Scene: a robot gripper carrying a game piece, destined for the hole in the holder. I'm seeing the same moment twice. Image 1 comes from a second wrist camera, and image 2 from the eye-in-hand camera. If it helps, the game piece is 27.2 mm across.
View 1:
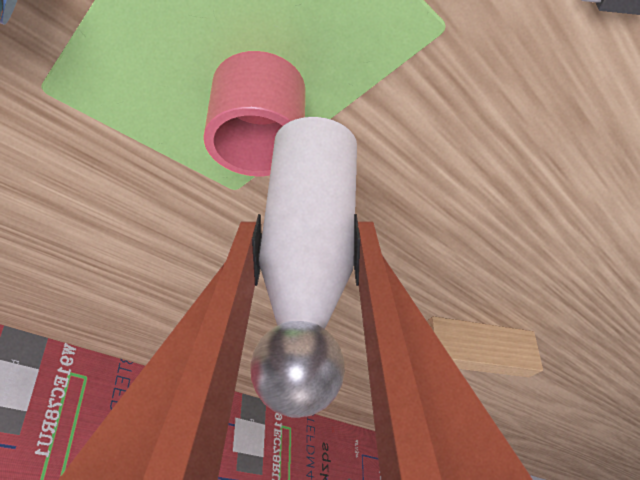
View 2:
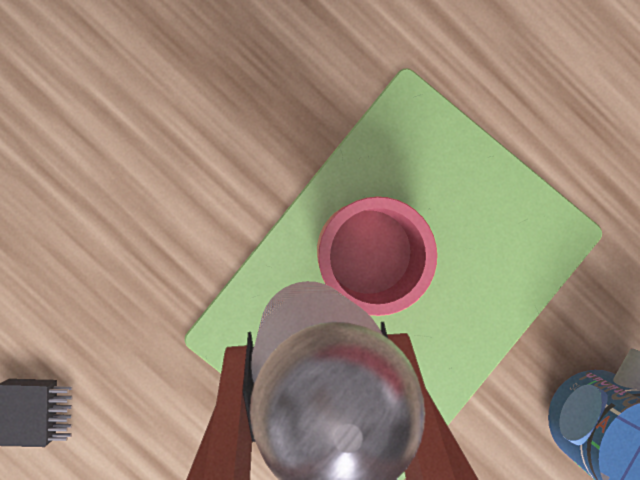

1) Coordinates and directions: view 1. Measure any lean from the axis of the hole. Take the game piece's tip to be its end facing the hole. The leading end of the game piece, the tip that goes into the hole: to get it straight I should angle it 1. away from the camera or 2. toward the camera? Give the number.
1

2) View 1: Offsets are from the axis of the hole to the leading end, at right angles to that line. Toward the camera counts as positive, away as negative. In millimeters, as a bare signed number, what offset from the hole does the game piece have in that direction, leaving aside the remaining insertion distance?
20.0

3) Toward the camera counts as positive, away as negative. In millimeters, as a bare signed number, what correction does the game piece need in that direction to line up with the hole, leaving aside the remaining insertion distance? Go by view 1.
-20.0

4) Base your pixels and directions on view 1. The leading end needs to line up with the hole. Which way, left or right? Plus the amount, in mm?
Left, 21.5 mm

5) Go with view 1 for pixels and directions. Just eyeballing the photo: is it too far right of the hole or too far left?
It's too far right.
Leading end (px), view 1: (315, 144)
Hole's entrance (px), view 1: (254, 145)
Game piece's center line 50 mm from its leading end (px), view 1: (304, 282)
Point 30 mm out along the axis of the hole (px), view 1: (248, 210)
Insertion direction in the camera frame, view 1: [0.00, -0.84, 0.54]
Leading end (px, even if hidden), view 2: (308, 329)
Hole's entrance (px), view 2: (378, 256)
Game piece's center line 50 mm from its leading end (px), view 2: (322, 369)
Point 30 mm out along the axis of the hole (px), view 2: (393, 263)
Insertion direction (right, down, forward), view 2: [-0.02, -0.03, 1.00]
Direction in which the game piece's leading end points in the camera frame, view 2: [-0.08, 0.02, 1.00]
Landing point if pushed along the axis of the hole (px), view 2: (308, 318)
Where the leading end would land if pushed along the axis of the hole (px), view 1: (316, 109)

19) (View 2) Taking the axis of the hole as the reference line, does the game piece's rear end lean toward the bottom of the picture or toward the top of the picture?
Up

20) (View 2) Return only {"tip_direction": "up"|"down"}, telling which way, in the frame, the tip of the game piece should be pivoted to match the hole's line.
{"tip_direction": "up"}
